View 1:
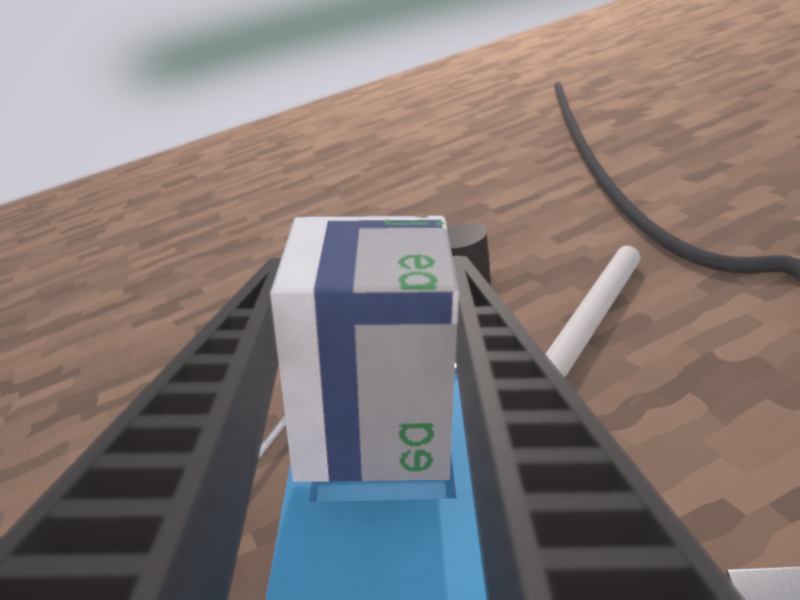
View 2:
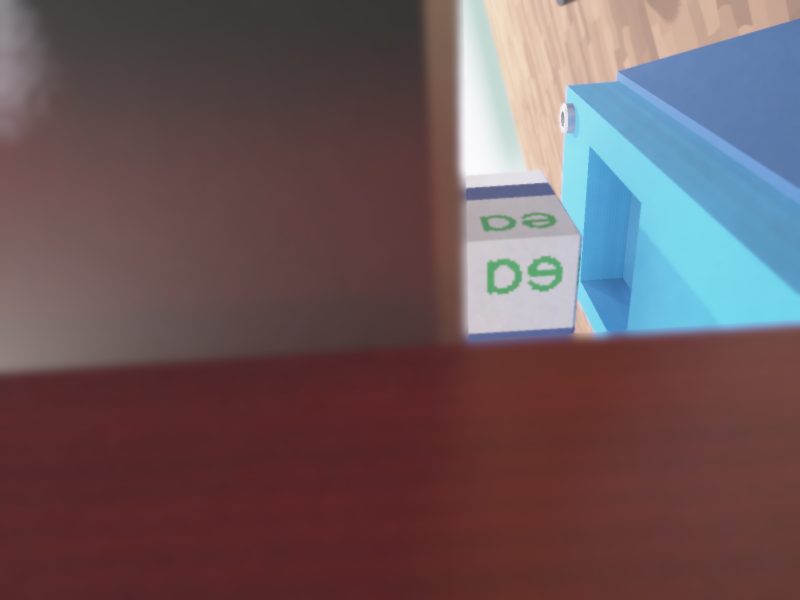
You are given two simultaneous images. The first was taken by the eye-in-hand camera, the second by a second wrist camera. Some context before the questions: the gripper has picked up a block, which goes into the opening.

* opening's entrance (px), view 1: (383, 448)
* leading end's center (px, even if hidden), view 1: (373, 430)
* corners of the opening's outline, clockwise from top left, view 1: (321, 406), (445, 403), (456, 498), (308, 502)
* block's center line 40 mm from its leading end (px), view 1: (367, 253)
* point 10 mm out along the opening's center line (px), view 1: (381, 412)
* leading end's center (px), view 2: (556, 275)
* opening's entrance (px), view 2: (605, 248)
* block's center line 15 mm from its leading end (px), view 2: (471, 280)
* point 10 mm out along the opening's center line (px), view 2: (550, 252)
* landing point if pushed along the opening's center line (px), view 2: (613, 270)
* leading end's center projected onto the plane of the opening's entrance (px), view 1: (374, 466)

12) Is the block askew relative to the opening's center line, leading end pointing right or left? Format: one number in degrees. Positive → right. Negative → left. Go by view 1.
-1

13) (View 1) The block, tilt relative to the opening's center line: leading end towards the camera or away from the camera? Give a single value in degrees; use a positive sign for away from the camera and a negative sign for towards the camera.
0

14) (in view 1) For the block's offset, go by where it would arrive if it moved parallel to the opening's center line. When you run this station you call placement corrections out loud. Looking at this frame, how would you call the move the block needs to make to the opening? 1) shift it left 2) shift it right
2

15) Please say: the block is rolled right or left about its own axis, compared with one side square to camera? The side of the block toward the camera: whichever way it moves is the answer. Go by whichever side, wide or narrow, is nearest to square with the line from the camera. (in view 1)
left

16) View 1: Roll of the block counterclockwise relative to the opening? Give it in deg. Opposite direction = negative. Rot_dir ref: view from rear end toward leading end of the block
0

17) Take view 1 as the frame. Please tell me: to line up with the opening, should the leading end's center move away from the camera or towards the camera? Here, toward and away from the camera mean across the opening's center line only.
away

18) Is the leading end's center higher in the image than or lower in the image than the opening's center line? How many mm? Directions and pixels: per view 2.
lower, 4.1 mm

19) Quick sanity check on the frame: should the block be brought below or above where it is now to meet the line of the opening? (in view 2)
Above

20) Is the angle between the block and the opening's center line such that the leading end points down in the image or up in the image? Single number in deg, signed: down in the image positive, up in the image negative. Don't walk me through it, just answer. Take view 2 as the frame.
1

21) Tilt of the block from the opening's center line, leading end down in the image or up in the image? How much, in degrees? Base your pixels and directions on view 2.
down, 1 degree

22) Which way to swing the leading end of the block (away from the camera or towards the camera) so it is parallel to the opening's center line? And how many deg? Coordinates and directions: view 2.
0 degrees

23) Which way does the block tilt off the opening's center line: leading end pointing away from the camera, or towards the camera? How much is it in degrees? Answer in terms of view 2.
0 degrees
